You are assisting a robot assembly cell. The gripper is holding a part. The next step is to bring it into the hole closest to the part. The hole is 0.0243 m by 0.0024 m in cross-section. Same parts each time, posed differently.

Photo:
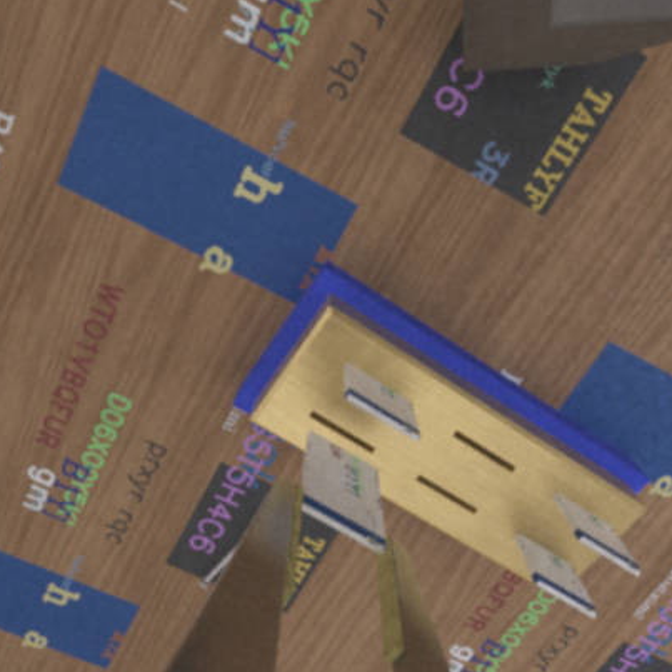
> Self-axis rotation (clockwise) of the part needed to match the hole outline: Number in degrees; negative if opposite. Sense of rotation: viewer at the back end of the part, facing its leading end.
0

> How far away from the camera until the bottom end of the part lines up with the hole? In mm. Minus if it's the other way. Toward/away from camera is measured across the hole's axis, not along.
0.0

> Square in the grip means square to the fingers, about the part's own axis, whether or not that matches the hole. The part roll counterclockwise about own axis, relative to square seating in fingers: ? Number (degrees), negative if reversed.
0

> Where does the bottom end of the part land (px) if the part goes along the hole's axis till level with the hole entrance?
[342, 432]

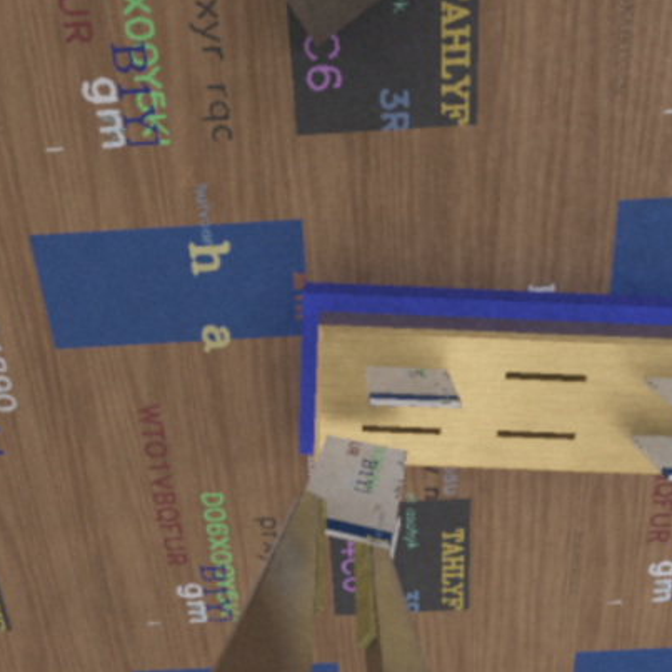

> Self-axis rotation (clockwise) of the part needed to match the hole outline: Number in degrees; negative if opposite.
-1

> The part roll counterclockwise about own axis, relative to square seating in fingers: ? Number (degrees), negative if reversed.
+32

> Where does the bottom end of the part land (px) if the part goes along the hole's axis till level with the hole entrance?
[365, 430]

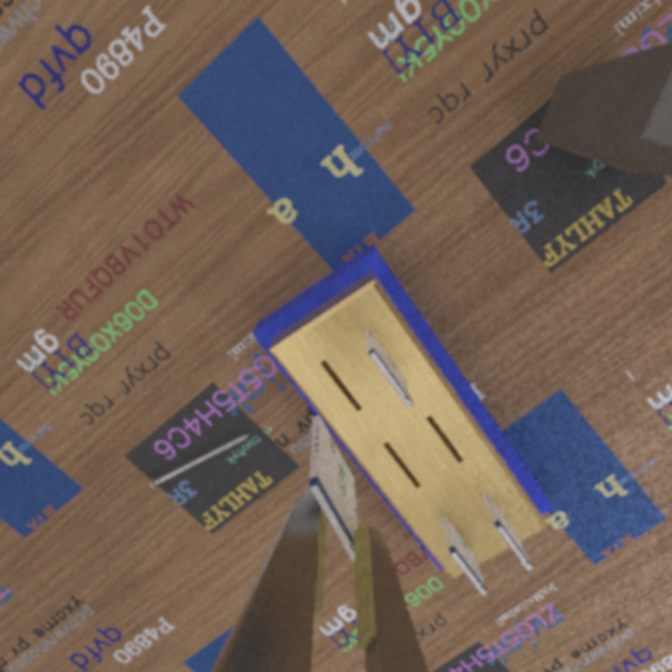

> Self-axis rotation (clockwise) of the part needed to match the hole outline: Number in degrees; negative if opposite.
-9

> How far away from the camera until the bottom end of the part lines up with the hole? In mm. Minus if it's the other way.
-0.2

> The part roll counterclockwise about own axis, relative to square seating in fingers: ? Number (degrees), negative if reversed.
-30

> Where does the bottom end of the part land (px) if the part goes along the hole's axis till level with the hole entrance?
[332, 386]

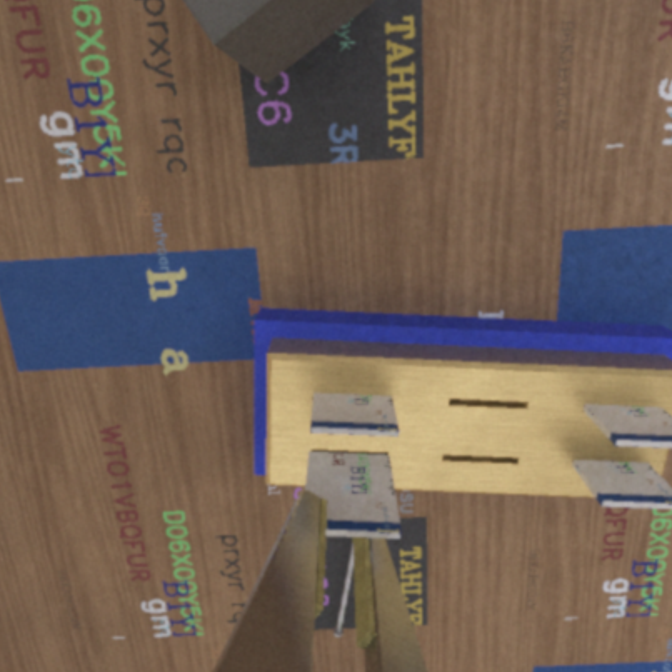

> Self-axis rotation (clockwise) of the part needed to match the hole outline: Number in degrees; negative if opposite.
0

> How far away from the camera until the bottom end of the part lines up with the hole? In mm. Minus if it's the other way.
+5.0

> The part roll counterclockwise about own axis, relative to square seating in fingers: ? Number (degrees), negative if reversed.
+31

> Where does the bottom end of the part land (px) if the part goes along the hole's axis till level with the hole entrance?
[348, 440]

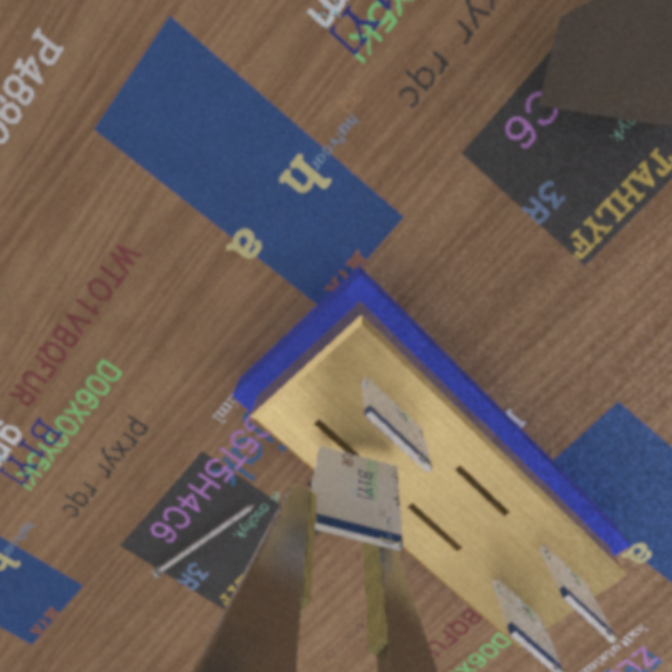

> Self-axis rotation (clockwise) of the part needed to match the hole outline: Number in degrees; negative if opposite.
+31

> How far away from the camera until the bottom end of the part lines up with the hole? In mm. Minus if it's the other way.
-2.0

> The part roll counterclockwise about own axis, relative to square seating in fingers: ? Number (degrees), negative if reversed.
+20

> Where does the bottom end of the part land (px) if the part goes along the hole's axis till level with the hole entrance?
[357, 451]
